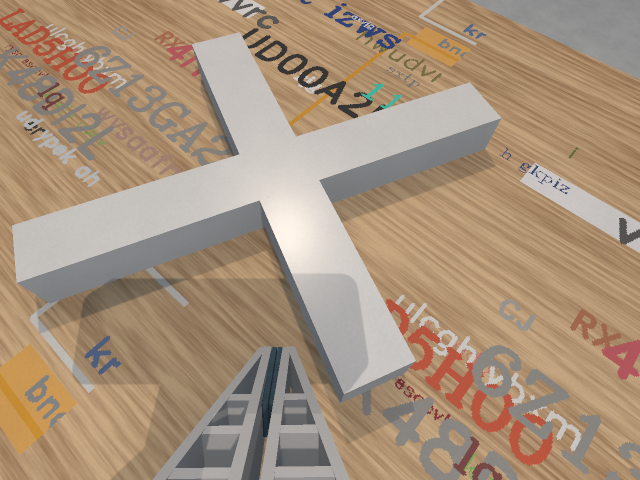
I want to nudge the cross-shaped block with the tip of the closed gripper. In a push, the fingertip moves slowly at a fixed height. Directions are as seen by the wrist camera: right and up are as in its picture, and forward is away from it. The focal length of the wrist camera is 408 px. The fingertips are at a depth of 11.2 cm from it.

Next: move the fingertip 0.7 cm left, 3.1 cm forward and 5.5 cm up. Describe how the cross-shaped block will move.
It slides along with almost no turn.

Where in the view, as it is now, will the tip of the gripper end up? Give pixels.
[265, 176]
